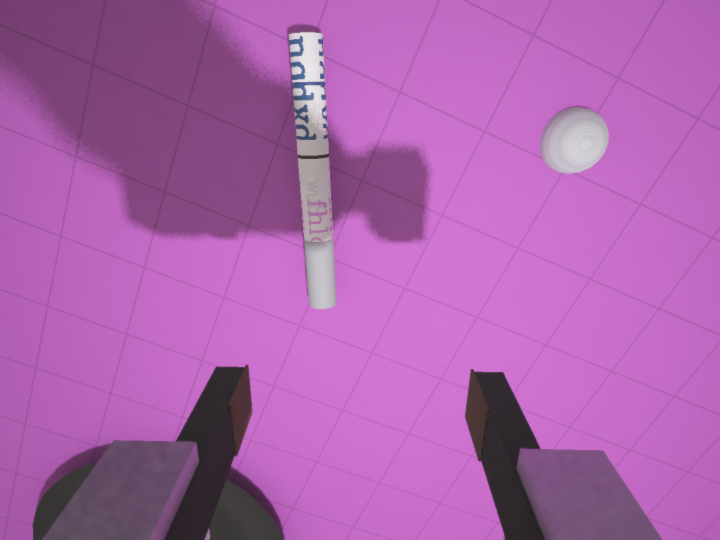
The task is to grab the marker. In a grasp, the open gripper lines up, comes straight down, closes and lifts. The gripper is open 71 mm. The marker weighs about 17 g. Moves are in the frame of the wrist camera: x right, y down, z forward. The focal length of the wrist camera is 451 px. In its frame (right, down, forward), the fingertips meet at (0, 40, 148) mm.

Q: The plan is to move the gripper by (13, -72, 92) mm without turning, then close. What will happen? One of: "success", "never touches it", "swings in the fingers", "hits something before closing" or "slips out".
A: hits something before closing

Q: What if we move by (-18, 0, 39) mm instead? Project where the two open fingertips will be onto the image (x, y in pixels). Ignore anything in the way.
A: (230, 364) and (402, 367)
